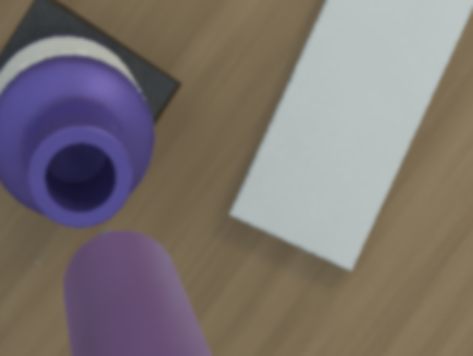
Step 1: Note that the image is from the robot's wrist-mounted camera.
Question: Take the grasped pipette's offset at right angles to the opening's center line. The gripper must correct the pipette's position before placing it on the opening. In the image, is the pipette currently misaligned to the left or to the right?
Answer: To the right

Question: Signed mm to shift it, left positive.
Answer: 2.0 mm

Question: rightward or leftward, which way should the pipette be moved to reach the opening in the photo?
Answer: leftward
